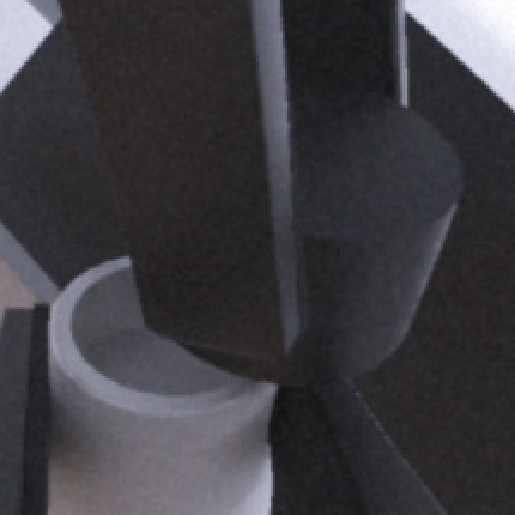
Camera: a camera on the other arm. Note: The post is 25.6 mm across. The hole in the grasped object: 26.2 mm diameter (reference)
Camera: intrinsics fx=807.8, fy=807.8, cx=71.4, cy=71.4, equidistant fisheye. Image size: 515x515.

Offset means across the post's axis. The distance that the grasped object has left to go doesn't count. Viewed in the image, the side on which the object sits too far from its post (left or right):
Right
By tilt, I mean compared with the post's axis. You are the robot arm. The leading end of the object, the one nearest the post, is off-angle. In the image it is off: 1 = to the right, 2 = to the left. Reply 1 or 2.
2
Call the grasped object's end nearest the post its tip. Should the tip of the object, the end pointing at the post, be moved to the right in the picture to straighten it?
Yes
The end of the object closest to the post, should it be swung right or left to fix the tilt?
It should be swung right.
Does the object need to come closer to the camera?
Yes.
